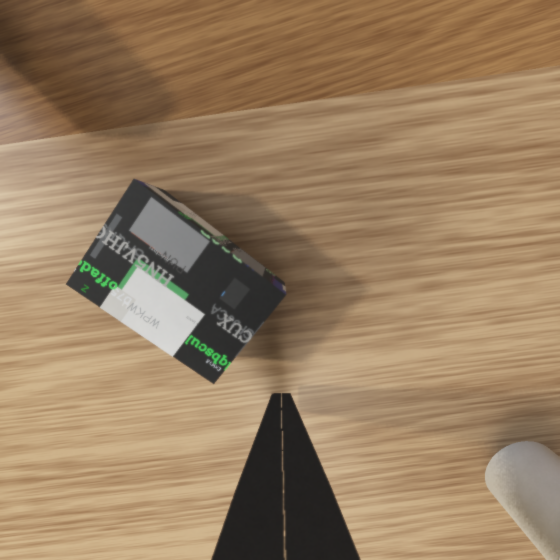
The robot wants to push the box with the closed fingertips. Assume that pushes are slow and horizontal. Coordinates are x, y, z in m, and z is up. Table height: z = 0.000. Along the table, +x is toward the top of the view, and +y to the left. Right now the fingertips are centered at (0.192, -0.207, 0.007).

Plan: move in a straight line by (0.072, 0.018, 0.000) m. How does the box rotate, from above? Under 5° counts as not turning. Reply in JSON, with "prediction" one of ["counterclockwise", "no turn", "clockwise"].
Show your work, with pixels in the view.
The push goes from (281, 404) to (239, 253).
In the view, it goes mostly up.
The center of mass is at (188, 283). Projected to the push's height, it's at (192, 280).
The push's line passes right of the center of mass.
Pushing up, right of the center of mass, turns it counterclockwise.
Answer: {"prediction": "counterclockwise"}

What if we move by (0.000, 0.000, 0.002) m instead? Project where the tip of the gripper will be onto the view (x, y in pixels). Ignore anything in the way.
(281, 407)

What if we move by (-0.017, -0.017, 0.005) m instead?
(317, 443)

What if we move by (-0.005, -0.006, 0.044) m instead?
(303, 514)
